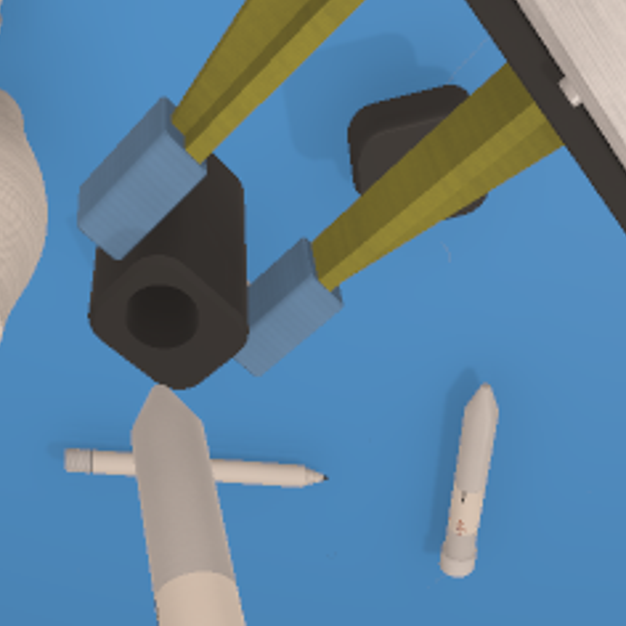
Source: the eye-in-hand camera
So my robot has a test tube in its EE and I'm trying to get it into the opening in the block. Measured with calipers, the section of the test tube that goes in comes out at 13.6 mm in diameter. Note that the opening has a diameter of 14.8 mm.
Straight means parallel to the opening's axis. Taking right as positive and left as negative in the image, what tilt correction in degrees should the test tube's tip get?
9°
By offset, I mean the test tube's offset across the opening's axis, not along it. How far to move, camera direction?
5.3 mm toward the camera.
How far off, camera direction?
5.3 mm too far from the camera.
